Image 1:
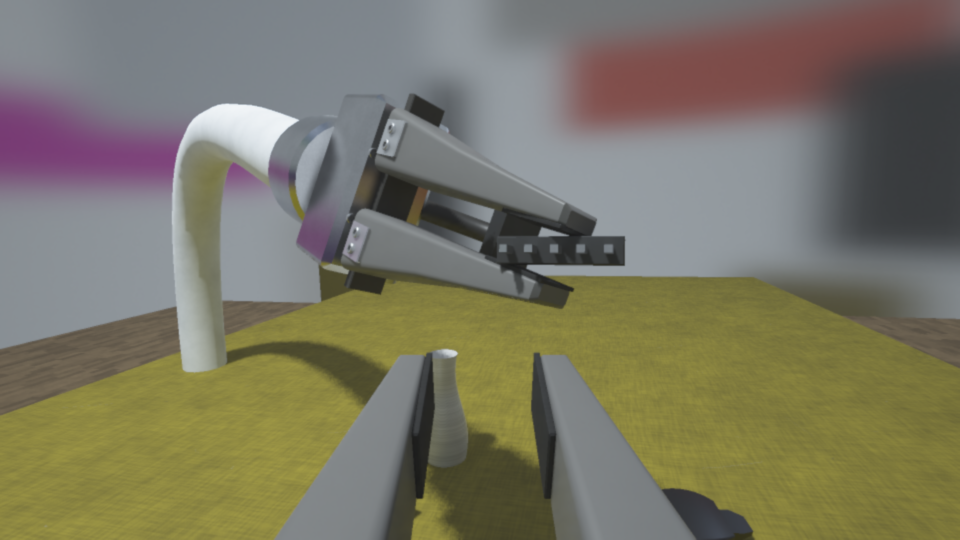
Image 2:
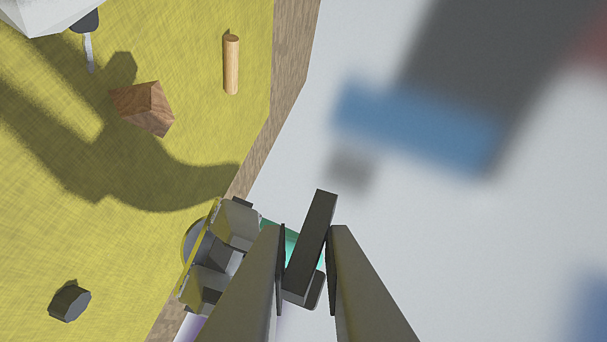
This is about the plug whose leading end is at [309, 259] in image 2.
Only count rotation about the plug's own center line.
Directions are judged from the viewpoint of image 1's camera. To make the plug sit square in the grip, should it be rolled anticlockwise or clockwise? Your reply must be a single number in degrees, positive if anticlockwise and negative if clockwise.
-20

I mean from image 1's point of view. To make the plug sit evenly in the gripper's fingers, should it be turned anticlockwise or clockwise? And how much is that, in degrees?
20° clockwise

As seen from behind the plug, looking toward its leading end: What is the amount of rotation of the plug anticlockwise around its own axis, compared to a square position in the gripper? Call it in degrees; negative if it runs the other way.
-20
